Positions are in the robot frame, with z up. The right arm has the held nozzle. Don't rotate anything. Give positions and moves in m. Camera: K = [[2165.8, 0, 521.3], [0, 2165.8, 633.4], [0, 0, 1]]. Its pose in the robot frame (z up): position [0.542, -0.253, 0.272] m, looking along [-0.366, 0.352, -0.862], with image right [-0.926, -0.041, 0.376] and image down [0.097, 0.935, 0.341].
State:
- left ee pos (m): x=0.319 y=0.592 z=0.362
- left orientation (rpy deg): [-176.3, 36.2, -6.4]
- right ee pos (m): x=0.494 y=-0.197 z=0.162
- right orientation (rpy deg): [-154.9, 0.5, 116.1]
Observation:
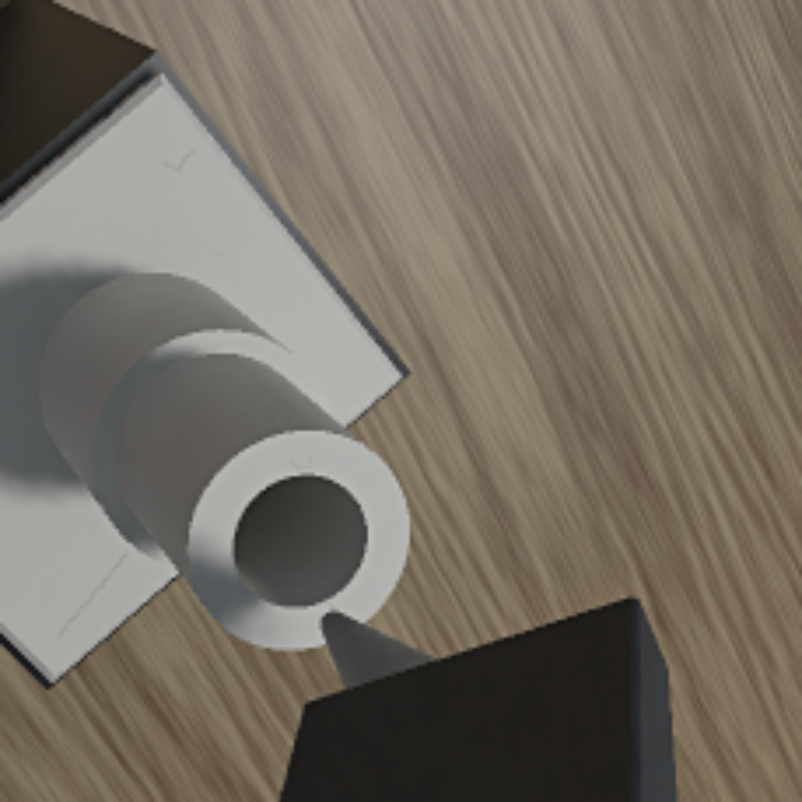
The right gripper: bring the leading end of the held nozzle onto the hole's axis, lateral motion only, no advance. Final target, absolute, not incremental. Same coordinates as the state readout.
x=0.494 y=-0.201 z=0.162
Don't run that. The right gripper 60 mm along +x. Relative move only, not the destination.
x=0.060 y=0.000 z=0.000
